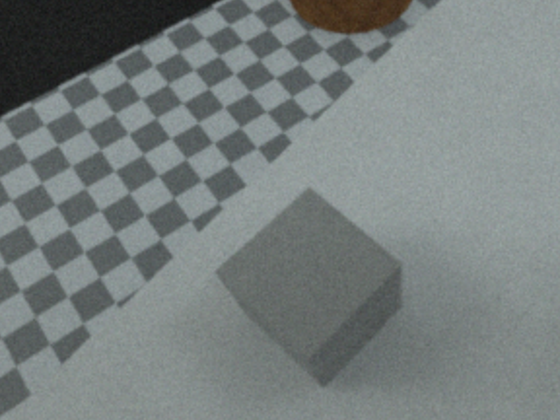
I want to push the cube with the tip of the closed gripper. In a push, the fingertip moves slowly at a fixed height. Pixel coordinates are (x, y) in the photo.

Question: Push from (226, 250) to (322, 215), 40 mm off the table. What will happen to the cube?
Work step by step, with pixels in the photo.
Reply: In the photo, it goes mostly right.
The center of mass is at (316, 291). Projected to the push's height, it's at (312, 279).
The push's line passes above the center of mass.
Pushing right, above the center of mass, turns it clockwise.
Answer: It slides, and turns clockwise by about 20° (seen from above).
